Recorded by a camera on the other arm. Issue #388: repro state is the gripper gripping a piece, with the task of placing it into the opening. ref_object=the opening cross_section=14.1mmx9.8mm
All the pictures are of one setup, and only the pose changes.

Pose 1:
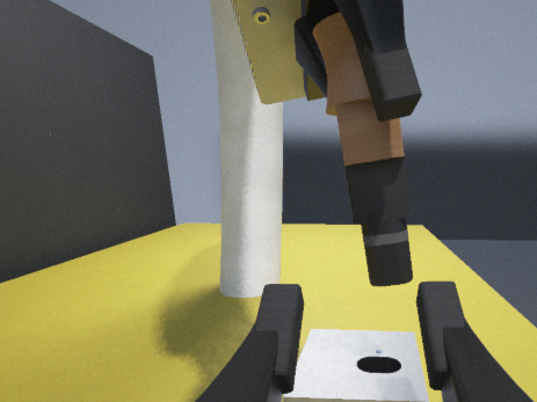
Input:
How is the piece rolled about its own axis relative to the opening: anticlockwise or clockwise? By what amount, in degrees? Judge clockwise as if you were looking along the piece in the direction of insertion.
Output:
Clockwise, 2.2 degrees
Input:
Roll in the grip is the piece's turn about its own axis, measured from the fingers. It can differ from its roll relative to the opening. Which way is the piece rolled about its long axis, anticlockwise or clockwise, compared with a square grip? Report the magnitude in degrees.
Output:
Clockwise, 16.2 degrees
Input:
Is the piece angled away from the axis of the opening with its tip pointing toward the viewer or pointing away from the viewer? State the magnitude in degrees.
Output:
Toward, 1.8 degrees
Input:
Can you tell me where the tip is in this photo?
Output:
[391, 281]
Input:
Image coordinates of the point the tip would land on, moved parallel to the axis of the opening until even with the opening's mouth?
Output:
[388, 370]

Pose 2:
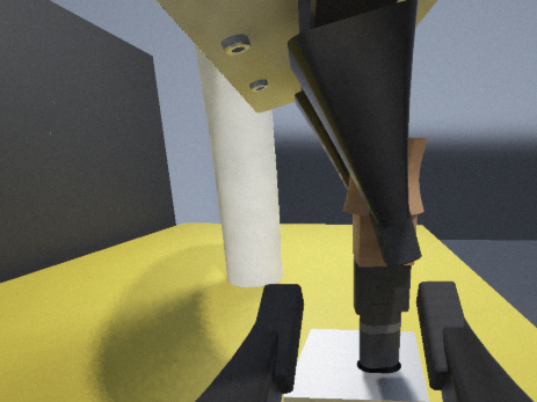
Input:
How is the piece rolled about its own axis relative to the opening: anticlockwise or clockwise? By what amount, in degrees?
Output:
Anticlockwise, 11.4 degrees
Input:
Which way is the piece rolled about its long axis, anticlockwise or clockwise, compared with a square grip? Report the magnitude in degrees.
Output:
0.0 degrees
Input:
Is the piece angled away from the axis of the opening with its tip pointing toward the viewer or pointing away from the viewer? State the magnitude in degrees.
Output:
Away, 2.7 degrees
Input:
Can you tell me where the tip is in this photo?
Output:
[379, 360]
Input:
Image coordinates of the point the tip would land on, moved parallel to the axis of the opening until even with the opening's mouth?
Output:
[378, 367]

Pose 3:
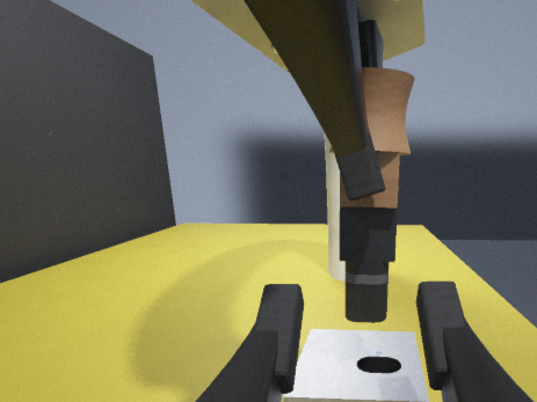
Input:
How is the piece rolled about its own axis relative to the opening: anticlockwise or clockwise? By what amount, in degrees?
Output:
Anticlockwise, 1.2 degrees
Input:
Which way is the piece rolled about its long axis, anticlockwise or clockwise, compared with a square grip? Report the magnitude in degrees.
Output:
Anticlockwise, 10.0 degrees
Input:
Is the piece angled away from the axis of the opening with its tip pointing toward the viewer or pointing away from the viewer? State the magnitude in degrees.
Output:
Toward, 1.9 degrees
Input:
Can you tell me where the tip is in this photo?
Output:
[365, 317]
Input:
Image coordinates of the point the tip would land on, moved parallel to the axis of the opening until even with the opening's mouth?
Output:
[365, 367]

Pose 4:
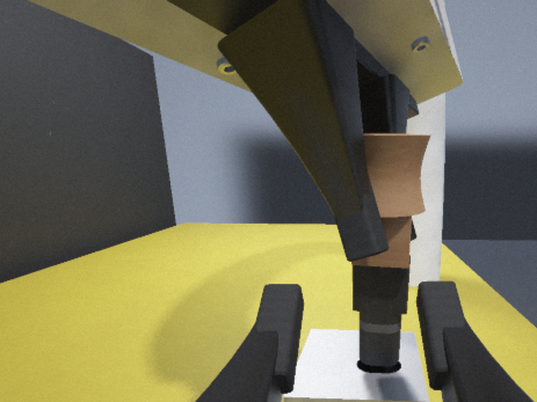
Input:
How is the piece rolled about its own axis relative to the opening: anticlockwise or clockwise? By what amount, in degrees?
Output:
Clockwise, 5.3 degrees
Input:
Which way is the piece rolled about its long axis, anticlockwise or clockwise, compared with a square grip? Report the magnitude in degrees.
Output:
Anticlockwise, 15.1 degrees
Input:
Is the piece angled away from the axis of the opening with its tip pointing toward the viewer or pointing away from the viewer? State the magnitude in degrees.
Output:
Away, 5.8 degrees
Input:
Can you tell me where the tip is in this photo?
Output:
[378, 358]
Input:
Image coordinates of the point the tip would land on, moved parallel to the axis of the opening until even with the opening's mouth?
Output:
[378, 367]

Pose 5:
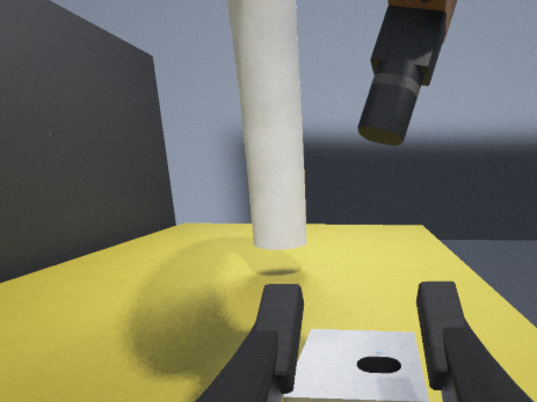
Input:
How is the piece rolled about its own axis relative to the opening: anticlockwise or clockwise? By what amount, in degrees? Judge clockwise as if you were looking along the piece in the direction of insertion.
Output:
Clockwise, 13.3 degrees
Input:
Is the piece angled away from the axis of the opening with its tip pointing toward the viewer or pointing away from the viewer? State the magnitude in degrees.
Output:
Toward, 21.9 degrees
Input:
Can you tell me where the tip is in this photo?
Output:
[379, 136]
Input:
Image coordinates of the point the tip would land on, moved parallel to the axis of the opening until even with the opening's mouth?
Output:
[374, 368]

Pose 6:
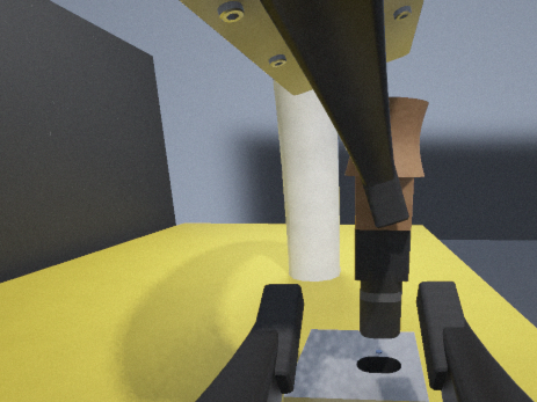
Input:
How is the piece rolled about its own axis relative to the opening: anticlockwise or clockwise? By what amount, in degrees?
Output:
0.0 degrees
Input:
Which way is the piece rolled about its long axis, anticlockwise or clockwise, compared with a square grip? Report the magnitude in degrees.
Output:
0.0 degrees
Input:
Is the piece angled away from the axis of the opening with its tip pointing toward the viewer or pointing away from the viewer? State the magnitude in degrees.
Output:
0.0 degrees
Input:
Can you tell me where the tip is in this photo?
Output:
[379, 332]
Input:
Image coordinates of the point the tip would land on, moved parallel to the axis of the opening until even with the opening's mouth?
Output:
[378, 364]

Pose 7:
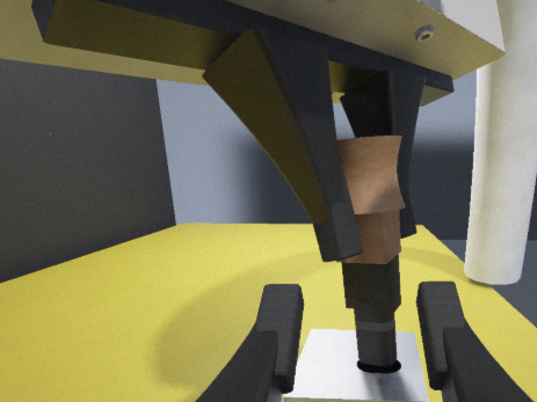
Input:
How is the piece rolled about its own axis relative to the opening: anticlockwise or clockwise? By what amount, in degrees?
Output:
Clockwise, 20.8 degrees
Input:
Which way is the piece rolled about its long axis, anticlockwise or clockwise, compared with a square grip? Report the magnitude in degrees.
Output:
Anticlockwise, 15.3 degrees
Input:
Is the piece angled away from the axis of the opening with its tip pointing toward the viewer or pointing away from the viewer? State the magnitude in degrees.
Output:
Away, 0.8 degrees
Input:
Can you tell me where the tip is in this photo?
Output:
[377, 358]
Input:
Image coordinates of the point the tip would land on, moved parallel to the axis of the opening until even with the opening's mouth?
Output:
[377, 365]

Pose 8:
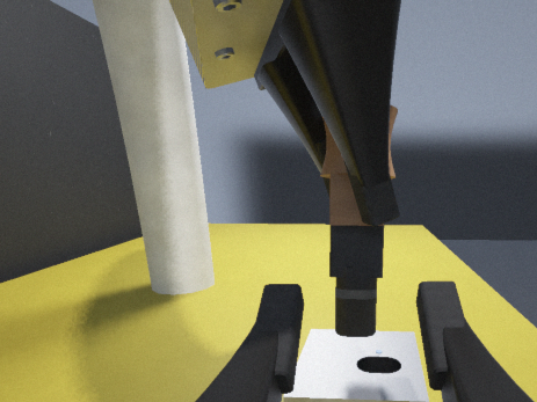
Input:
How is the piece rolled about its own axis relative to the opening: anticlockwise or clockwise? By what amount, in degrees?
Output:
Anticlockwise, 1.6 degrees
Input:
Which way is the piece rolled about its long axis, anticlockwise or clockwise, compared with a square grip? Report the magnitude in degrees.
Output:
Clockwise, 22.1 degrees
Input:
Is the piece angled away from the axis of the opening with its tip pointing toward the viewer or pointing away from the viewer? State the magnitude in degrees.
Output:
Toward, 7.0 degrees
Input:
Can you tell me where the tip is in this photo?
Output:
[355, 332]
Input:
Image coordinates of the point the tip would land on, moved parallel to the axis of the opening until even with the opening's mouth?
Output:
[355, 363]
